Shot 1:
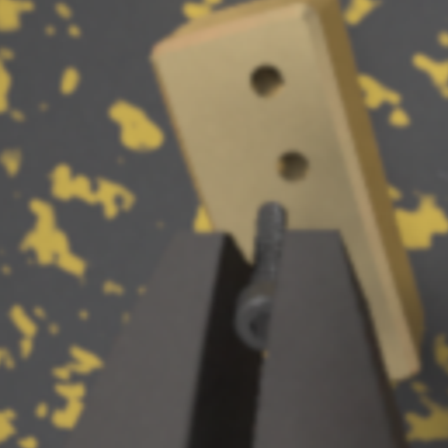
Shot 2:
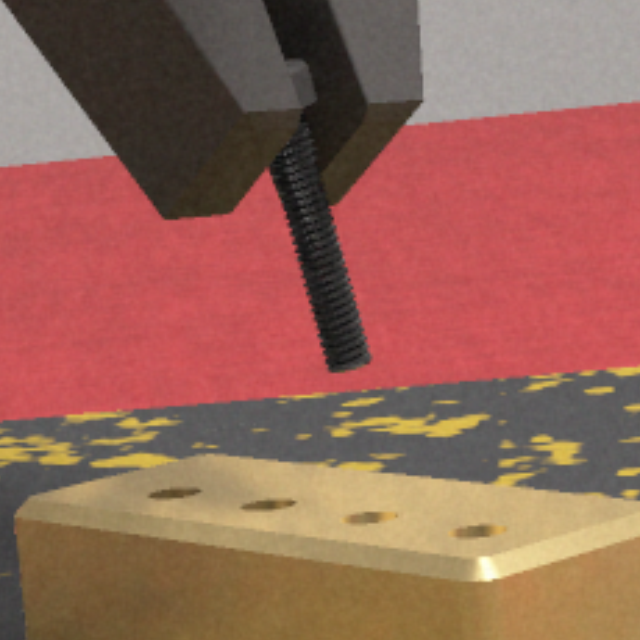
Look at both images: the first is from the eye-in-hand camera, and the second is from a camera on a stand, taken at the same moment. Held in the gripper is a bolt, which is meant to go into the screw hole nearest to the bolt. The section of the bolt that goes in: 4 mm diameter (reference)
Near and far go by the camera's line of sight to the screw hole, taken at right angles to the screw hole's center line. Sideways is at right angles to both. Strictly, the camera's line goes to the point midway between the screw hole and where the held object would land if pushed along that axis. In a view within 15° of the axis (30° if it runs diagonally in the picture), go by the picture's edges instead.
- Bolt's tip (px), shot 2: (349, 365)
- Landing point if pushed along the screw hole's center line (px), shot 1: (291, 175)
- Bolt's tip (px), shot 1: (272, 214)
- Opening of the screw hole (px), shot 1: (293, 166)

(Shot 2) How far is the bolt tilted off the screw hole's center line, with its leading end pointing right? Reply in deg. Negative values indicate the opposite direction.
+9.4
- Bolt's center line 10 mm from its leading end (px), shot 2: (318, 250)

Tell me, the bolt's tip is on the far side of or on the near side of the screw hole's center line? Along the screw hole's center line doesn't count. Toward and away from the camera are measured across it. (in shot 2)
Far side

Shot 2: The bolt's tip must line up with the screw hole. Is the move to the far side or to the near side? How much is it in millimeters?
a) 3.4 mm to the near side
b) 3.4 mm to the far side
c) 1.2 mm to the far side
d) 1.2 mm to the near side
d

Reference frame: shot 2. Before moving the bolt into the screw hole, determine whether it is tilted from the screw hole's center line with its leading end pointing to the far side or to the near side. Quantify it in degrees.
5.9° to the far side

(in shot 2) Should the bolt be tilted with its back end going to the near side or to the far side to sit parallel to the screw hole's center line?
Far side
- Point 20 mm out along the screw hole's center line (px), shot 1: (259, 234)
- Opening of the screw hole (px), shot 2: (369, 517)
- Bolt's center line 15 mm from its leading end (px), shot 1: (268, 273)
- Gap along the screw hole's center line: 12.5 mm
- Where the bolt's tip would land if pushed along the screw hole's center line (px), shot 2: (364, 515)
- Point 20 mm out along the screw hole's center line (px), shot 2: (345, 276)
